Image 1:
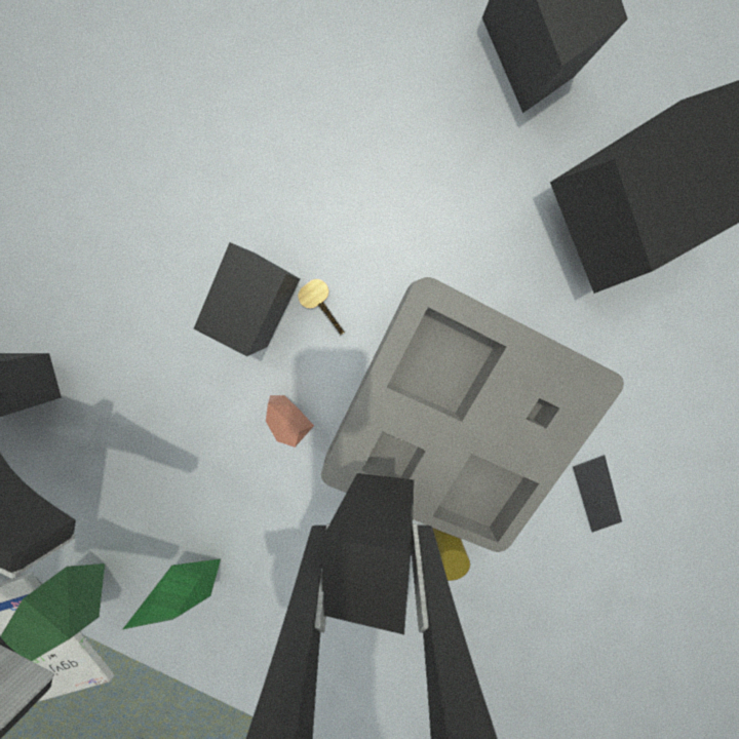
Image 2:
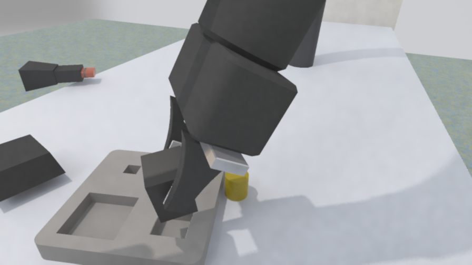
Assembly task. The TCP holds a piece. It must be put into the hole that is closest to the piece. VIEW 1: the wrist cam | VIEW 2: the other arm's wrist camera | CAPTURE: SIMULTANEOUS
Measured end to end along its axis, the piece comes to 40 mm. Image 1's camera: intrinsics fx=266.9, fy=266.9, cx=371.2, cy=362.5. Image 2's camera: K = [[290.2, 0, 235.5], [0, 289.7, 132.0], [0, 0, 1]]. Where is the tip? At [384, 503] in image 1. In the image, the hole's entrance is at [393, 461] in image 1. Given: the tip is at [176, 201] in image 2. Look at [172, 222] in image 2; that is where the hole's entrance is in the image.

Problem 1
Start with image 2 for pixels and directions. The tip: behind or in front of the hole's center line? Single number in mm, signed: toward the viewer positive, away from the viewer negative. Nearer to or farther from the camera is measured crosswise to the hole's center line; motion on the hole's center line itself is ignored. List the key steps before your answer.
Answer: Image 2: tip at [176, 201], hole at [172, 222]
Image 1: tip at [384, 503], hole at [393, 461]
Let g be the gap along the axis, d the offset away from image 2's camera, and s the offset to the right in image 2
s ≈ 4.0 mm
In image 2 it looks 13.1 mm out along the axis: 0.69 g + 0.73 d - 0.01 s = 13.1
In image 1 it looks -6.8 mm across the axis (right is positive): 0.97 d - 0.23 s = -6.8
Solving: g = 25.5 mm, d = -6.1 mm
Answer: 6.1
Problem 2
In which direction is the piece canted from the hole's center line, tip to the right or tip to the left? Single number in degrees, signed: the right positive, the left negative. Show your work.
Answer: Tip at [176, 201]
30 mm back along its center line: [167, 175]
If it were straight, that would be at [173, 166]
The difference has a component of 6.7 px to the left
At about 1.66 px/mm, that's 6.7 / 1.66 = 4.0 mm
Its rear end leans asin(4.0 / 30) = 8° that way, so its tip points to the right
Answer: 8
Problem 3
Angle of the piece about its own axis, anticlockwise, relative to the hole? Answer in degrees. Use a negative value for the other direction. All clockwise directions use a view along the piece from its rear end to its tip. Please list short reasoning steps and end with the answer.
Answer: Across its tip, its midline runs from [158, 207] to [194, 196]
Matched to the hole, that would run from [159, 200] to [194, 203]
So it's rolled about 25° anticlockwise
Answer: 25
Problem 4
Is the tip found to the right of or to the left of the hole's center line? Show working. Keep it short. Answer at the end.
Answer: Tip at [176, 201], hole at [172, 222]
Gap along the axis ≈ 25.5 mm
Pushed straight in, it lands at [179, 227]
Its miss has a component of 5.7 px to the right
Scale that way ≈ 1.41 px/mm
Offset = 5.7 / 1.41 = 4.0 mm
Answer: Right
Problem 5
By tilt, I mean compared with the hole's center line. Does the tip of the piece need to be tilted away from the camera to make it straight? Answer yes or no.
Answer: no
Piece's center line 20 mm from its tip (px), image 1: [375, 536]
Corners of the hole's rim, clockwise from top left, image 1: [382, 432], [425, 451], [403, 489], [361, 471]
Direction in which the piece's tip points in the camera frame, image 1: [0.20, -0.07, 0.98]
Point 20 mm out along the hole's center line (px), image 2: [170, 202]
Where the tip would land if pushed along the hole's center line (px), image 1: [381, 467]
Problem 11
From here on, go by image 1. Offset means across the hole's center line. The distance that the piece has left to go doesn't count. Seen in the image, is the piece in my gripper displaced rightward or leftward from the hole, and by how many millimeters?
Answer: Leftward, 6.7 mm
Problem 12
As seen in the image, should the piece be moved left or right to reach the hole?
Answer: Right
